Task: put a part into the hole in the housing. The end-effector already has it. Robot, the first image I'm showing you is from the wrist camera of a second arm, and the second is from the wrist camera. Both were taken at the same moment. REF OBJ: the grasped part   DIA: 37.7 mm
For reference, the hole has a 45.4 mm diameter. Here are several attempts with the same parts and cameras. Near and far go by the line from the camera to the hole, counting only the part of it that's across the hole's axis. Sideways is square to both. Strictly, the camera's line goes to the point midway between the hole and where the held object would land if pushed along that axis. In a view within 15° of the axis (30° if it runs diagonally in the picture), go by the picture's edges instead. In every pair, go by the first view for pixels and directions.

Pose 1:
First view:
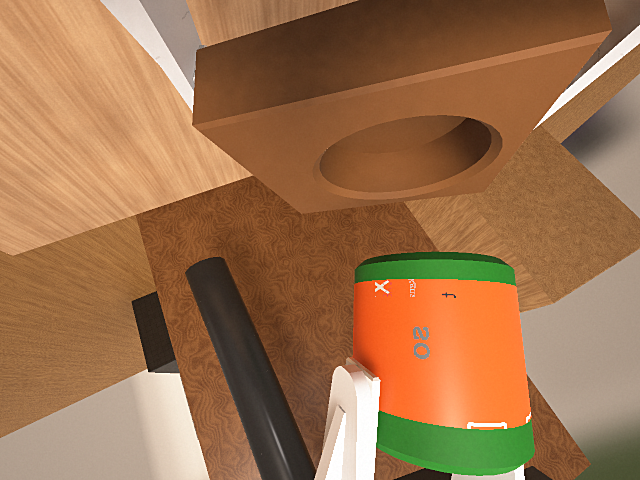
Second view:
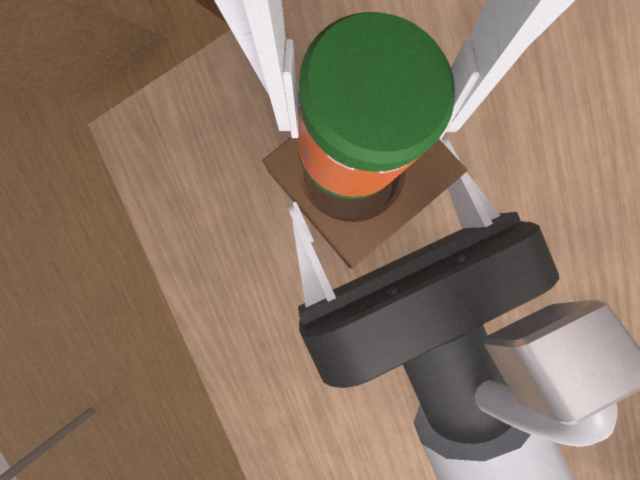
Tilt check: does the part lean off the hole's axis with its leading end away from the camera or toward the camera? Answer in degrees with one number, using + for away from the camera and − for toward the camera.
4
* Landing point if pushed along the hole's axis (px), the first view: (416, 168)
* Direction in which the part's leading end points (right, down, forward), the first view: [0.05, -0.97, 0.24]

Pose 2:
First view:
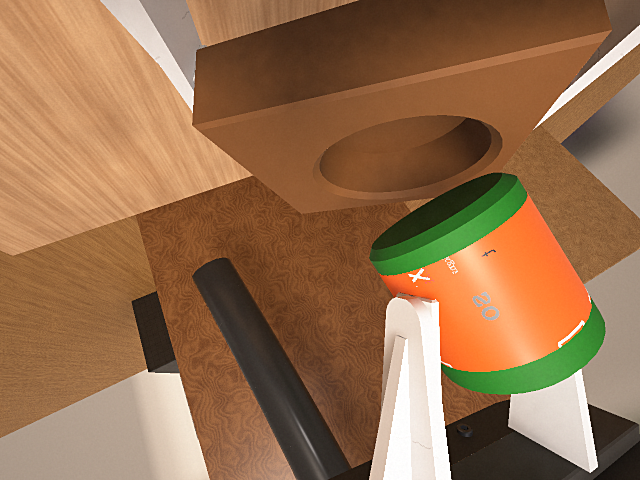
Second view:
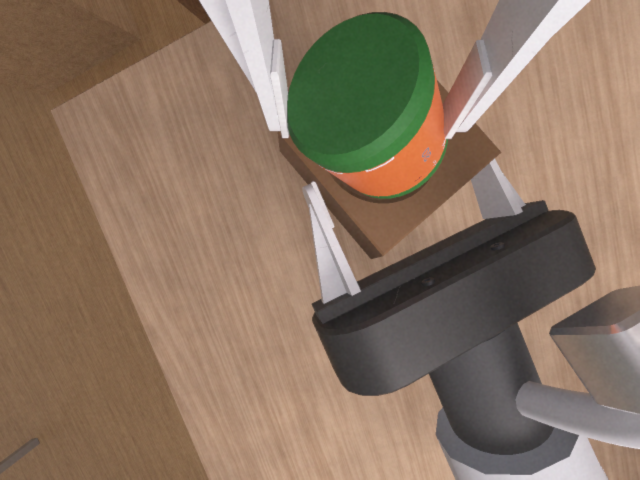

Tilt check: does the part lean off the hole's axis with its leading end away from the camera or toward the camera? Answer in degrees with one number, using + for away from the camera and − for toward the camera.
-25

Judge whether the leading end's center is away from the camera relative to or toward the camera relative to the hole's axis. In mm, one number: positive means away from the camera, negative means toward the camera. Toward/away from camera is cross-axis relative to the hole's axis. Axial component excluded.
-5.3
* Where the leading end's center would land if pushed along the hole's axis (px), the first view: (423, 157)
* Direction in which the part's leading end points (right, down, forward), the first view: [-0.55, -0.83, -0.05]

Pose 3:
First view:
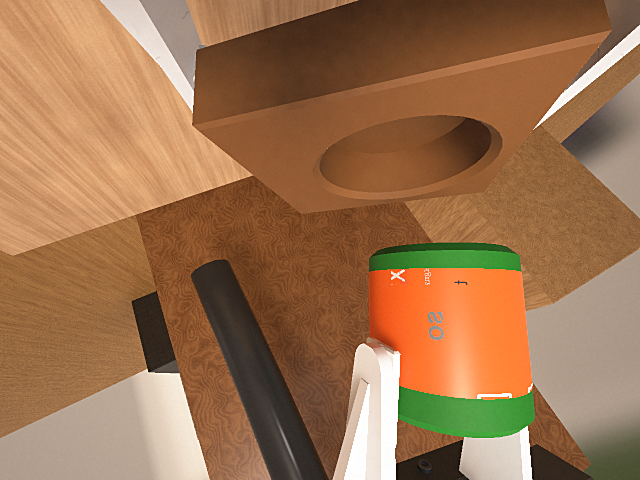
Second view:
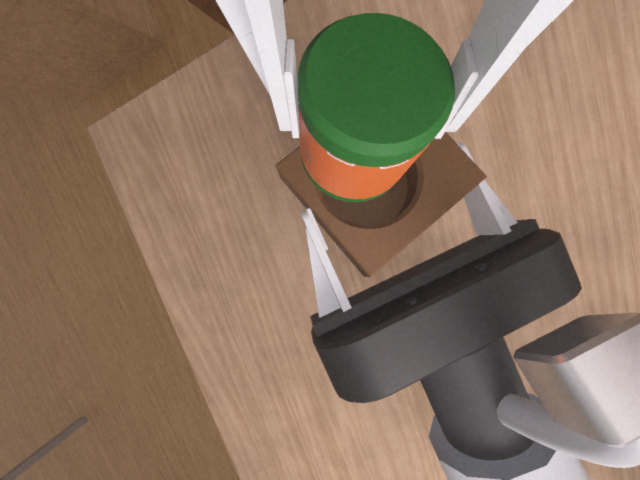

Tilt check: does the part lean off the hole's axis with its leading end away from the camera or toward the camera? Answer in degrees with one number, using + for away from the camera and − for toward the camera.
-1

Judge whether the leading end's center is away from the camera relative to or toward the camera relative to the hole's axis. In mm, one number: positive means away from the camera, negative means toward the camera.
6.8
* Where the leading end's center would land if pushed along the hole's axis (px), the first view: (427, 174)
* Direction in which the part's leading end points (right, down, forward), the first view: [0.02, -0.99, 0.17]

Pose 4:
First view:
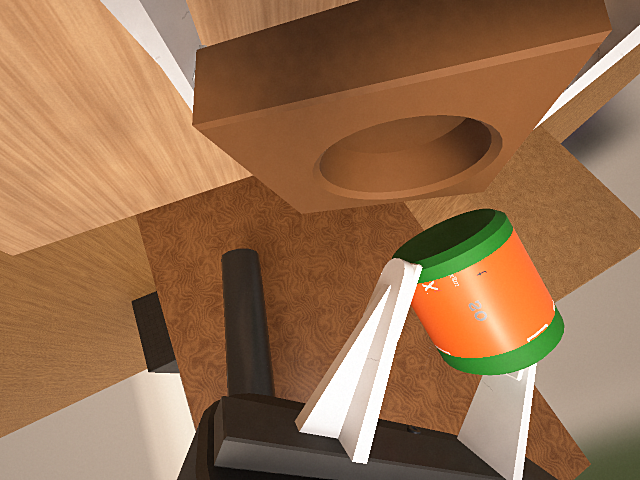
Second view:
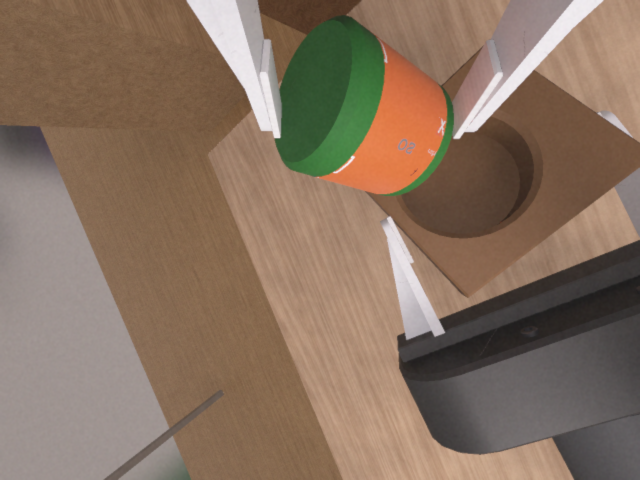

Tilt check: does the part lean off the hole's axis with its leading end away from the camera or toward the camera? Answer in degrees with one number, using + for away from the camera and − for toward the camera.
-25

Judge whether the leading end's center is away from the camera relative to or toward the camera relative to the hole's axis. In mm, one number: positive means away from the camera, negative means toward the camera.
18.8
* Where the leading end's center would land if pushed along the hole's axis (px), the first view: (433, 187)
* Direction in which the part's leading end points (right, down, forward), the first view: [-0.52, -0.85, -0.07]

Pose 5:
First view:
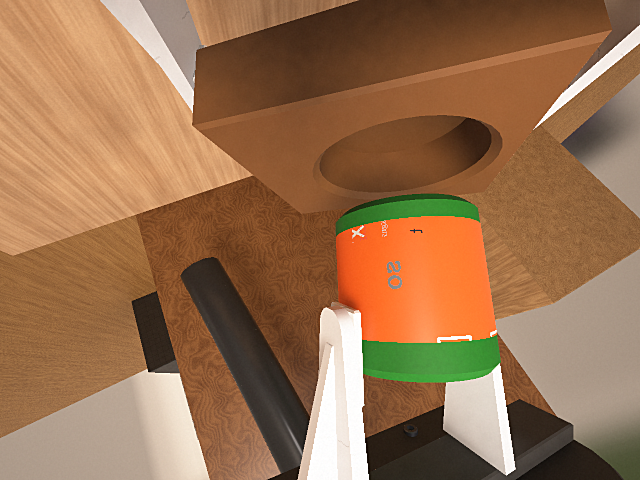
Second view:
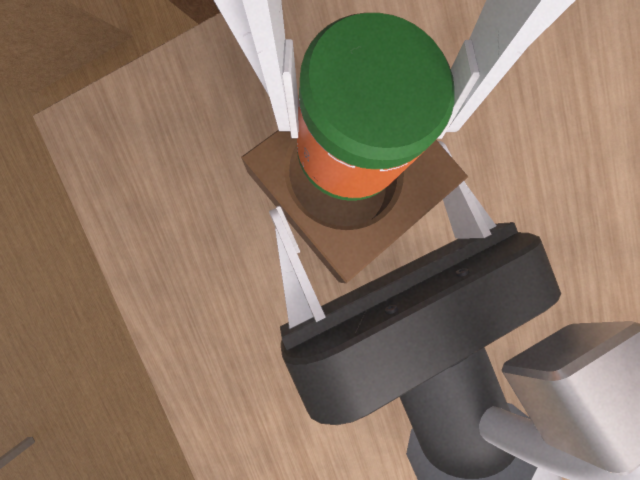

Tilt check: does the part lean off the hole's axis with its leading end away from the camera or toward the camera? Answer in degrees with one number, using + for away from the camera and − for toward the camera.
0

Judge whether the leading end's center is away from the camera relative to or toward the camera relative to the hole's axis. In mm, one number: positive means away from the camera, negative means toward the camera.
2.5
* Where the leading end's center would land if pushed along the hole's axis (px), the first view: (397, 173)
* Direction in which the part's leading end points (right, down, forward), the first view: [-0.04, -0.98, 0.20]

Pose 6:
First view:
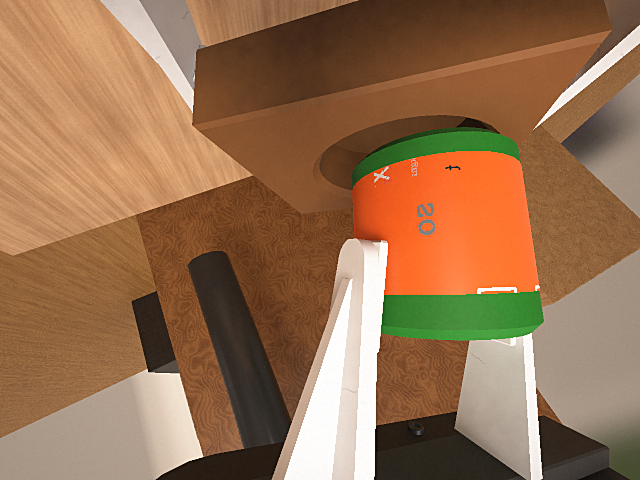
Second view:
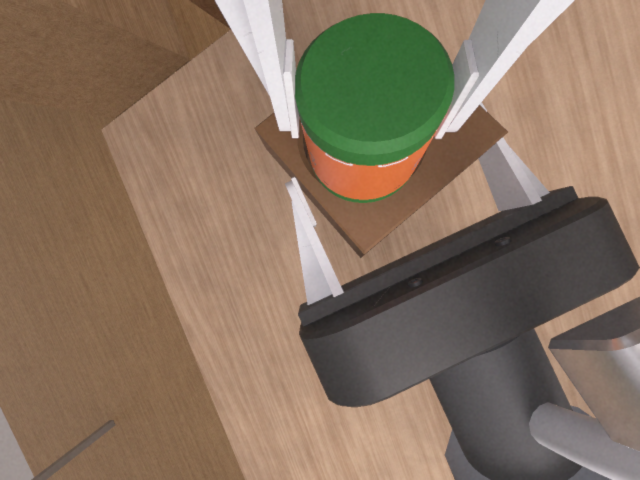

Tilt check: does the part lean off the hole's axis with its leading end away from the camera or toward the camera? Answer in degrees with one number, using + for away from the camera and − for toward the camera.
-2

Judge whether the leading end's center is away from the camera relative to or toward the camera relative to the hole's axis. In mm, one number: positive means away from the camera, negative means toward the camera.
-6.8
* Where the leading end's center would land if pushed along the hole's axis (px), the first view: (425, 154)
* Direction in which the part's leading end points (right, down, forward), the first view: [-0.03, -0.99, 0.15]
